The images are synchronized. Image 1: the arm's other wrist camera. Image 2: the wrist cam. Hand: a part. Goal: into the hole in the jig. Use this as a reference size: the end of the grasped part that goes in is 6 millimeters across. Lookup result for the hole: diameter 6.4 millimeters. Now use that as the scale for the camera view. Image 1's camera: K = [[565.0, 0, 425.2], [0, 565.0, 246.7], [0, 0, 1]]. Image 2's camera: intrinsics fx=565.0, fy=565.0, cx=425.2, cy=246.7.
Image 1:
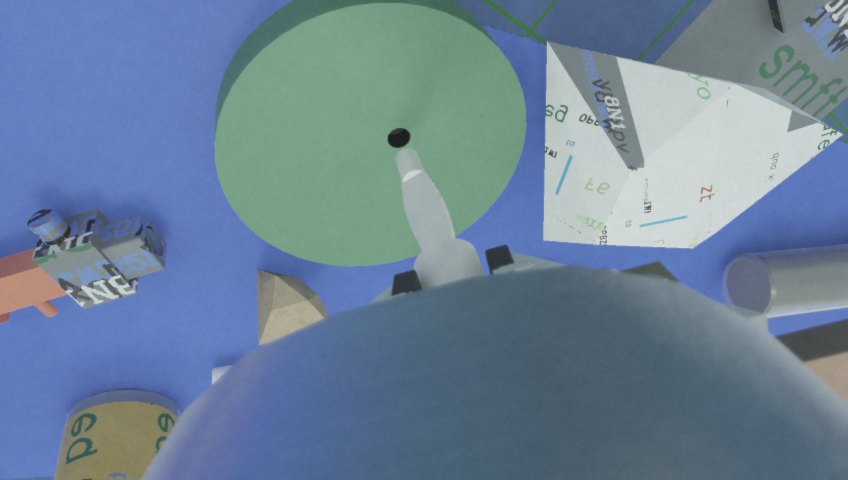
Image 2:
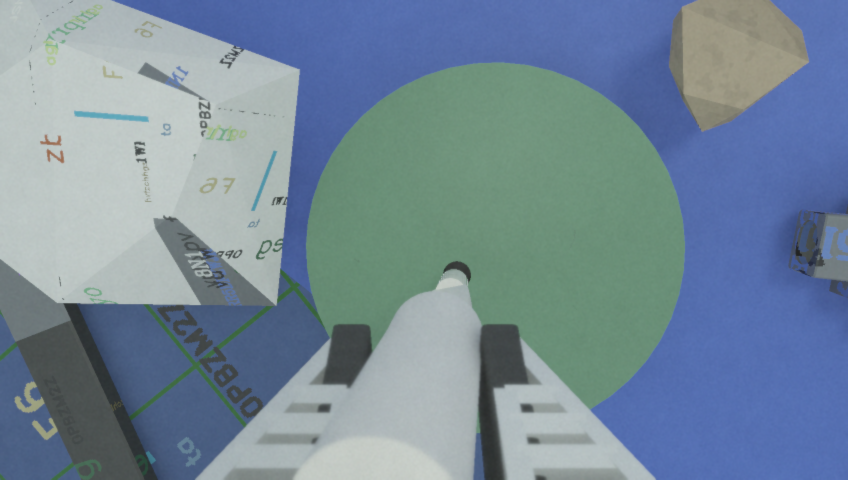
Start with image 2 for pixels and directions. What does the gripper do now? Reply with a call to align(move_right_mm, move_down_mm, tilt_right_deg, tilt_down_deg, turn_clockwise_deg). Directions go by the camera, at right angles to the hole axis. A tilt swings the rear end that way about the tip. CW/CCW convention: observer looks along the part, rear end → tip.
align(0.1, 0.0, 0, 0, 0)
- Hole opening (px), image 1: [398, 138]
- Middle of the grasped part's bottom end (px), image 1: [406, 157]
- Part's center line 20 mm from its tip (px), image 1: [425, 207]
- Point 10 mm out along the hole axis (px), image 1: [407, 160]
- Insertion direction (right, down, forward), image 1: [-0.24, -0.70, 0.67]
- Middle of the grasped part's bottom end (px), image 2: [453, 282]
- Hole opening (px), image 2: [456, 275]
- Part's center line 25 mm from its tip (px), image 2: [443, 314]
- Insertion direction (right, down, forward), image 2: [0.12, -0.15, 0.98]
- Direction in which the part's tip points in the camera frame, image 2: [0.12, -0.15, 0.98]
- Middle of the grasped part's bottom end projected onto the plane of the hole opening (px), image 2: [456, 274]
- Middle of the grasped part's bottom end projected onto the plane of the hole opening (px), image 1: [399, 138]
